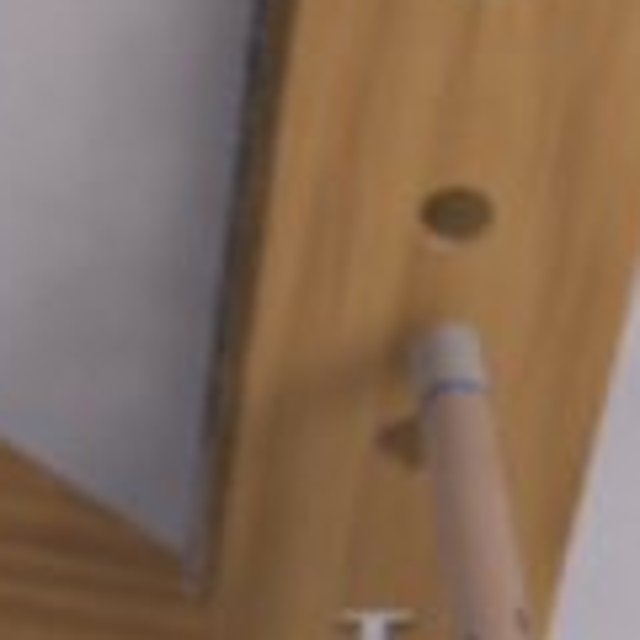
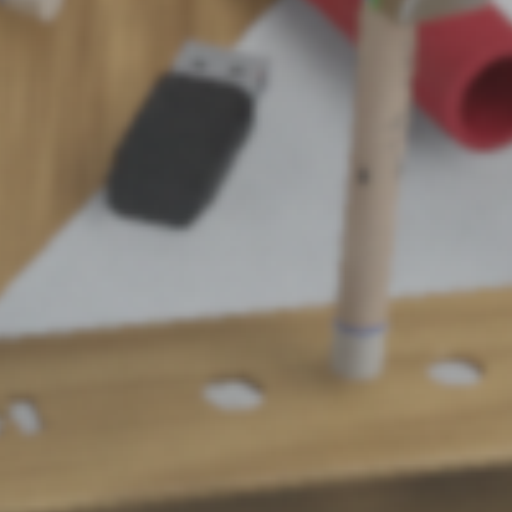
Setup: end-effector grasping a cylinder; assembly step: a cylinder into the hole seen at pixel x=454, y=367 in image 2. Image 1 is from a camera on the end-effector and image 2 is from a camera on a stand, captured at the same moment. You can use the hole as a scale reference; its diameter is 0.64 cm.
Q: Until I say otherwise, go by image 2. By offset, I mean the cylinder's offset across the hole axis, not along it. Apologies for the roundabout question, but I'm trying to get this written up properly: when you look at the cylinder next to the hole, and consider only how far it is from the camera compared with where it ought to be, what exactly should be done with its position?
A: Move it farther from the camera

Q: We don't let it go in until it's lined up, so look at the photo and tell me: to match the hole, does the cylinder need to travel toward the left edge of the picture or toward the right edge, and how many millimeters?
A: Toward the right edge, 11.6 mm
